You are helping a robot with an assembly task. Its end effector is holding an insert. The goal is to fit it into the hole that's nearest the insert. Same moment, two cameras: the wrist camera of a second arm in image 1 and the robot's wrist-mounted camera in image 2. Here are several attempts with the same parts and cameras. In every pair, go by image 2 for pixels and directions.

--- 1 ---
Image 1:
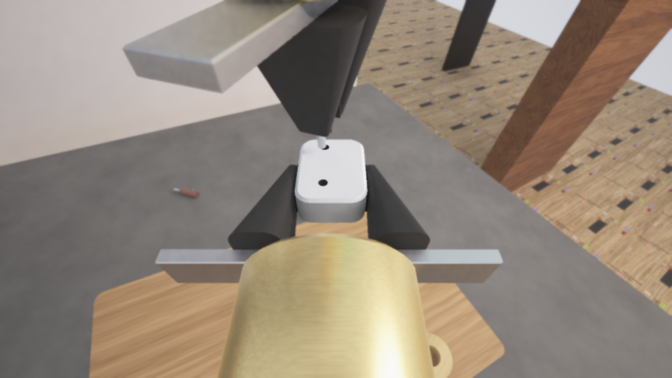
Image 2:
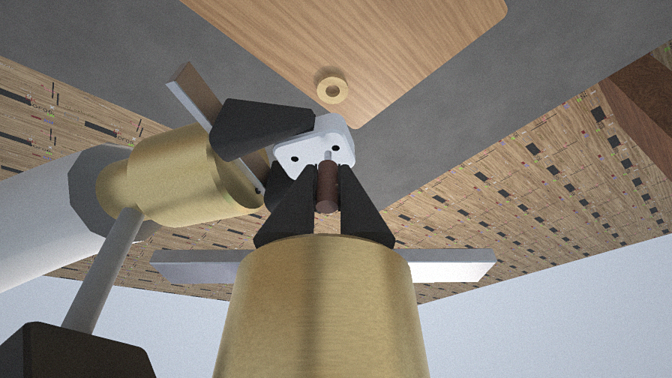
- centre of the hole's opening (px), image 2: x=335, y=148

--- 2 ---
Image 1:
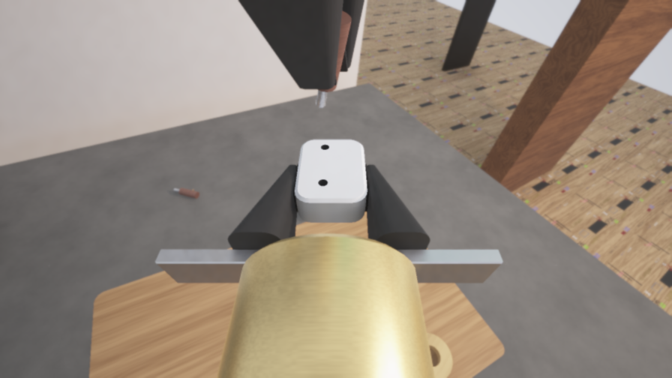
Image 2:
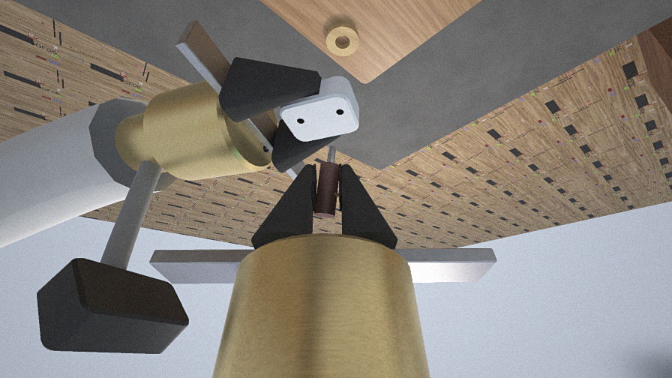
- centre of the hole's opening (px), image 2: x=339, y=112

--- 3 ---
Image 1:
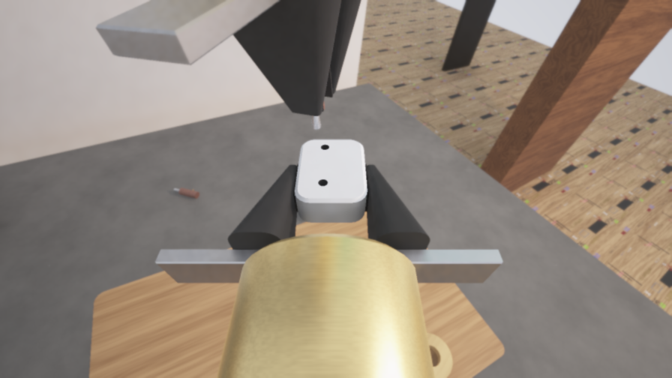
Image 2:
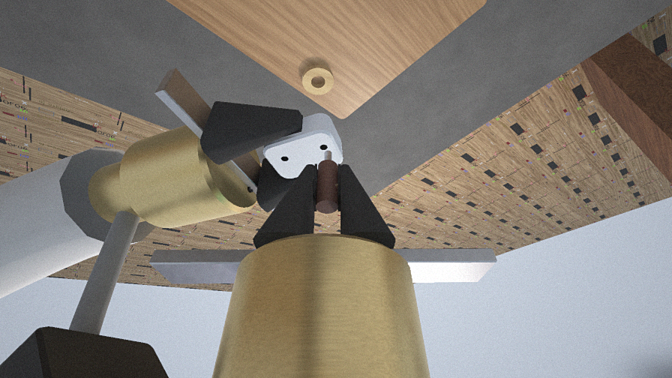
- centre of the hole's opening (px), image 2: x=323, y=147

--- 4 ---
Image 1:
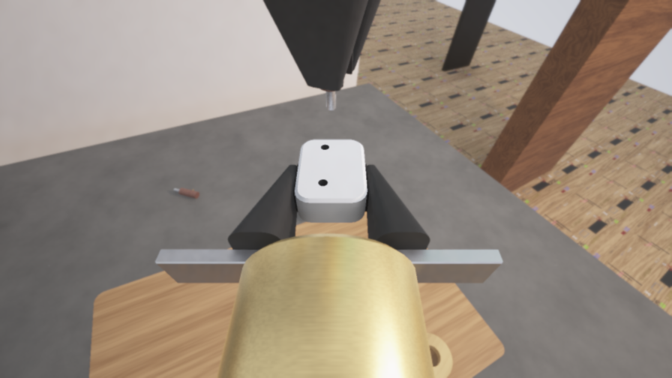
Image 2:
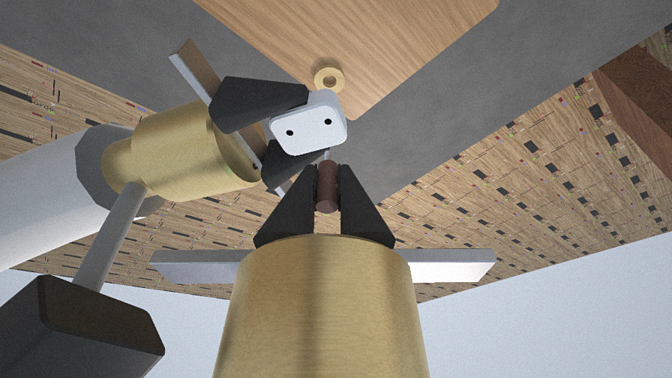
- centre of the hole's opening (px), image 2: x=328, y=121

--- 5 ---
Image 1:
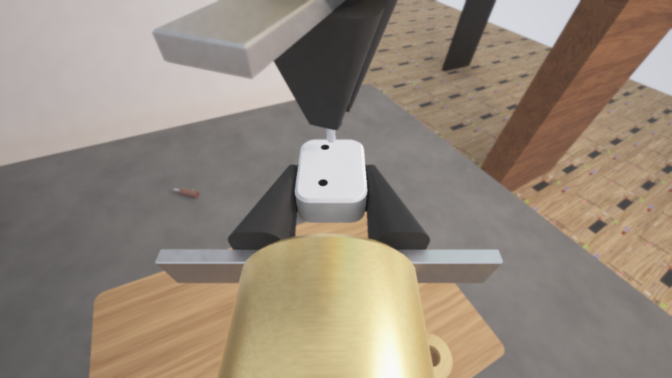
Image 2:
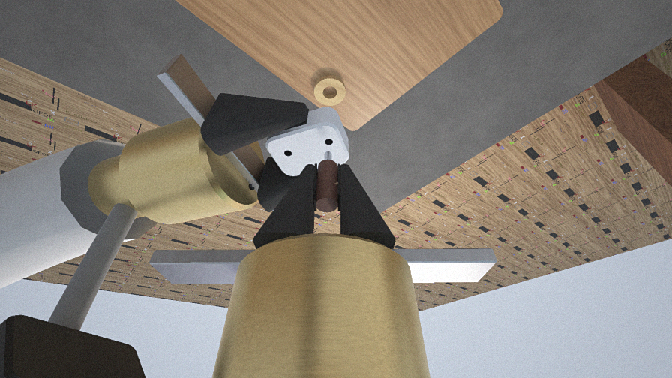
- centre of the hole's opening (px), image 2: x=328, y=142

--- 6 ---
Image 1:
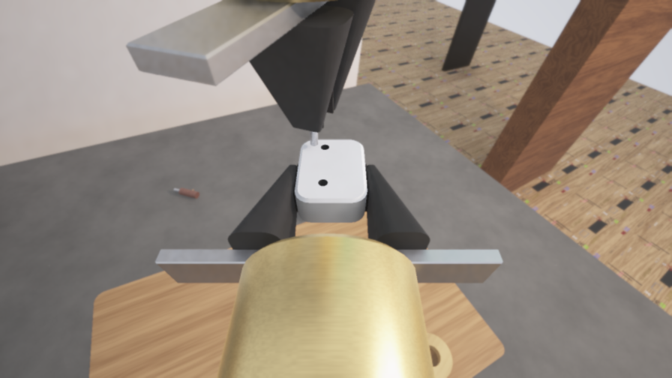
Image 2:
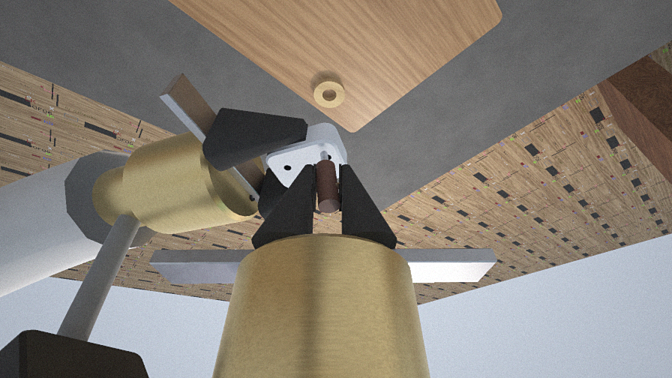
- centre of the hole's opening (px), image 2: x=327, y=157
